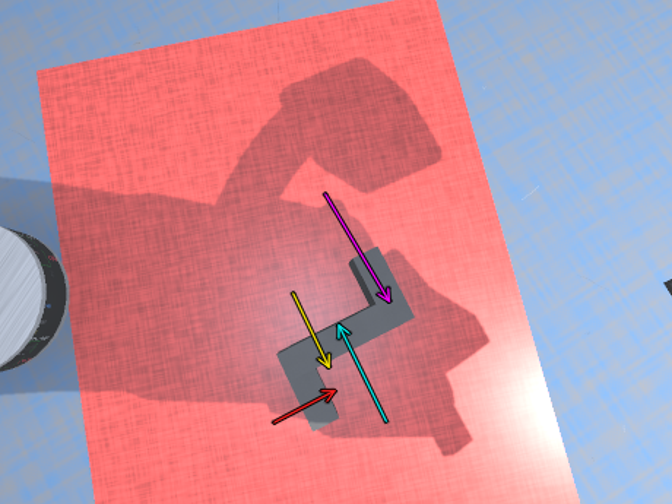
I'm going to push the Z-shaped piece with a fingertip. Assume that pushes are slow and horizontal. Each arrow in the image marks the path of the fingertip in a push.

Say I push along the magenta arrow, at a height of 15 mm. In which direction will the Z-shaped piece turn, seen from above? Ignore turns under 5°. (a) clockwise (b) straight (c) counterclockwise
a
